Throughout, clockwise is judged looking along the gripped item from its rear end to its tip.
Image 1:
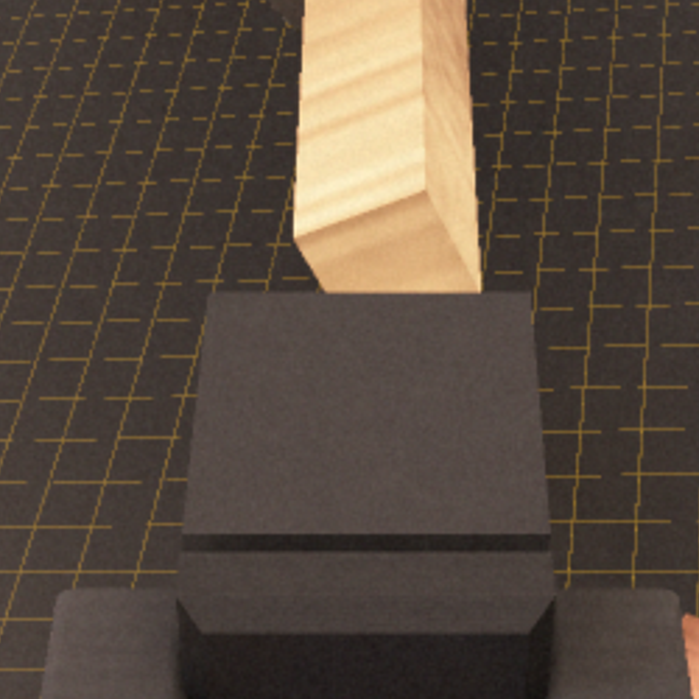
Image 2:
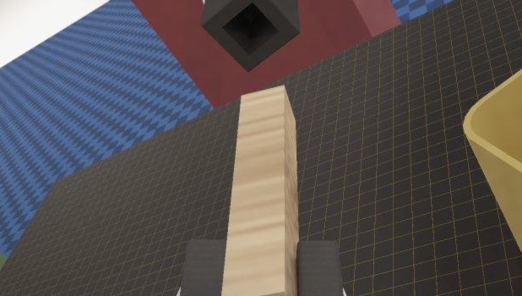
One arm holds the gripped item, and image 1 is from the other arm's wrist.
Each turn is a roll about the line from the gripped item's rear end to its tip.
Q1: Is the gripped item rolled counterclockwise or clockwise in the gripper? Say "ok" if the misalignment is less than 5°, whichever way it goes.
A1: Counterclockwise
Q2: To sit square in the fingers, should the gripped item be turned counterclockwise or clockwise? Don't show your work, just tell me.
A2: Clockwise
